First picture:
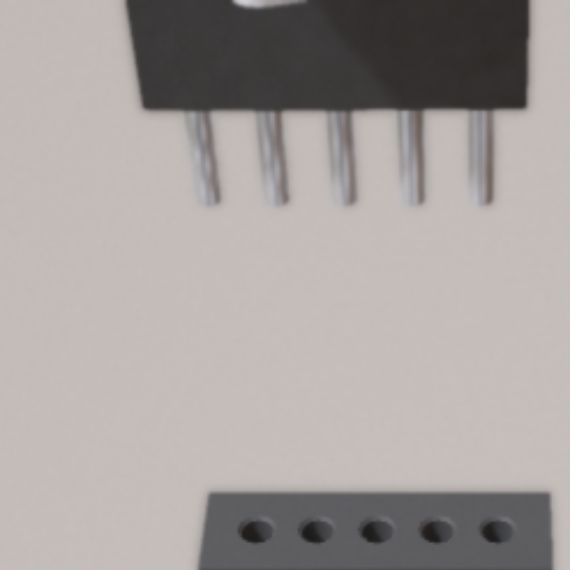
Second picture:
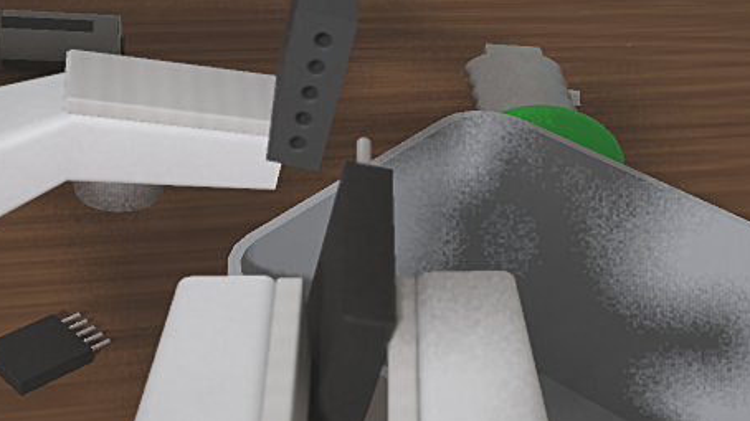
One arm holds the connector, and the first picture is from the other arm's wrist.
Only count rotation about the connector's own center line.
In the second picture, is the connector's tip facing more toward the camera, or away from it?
Away

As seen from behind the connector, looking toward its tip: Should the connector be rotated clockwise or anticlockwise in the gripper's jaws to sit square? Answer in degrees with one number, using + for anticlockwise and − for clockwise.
+15.4

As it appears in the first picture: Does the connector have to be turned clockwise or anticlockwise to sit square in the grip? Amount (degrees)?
15.4° anticlockwise
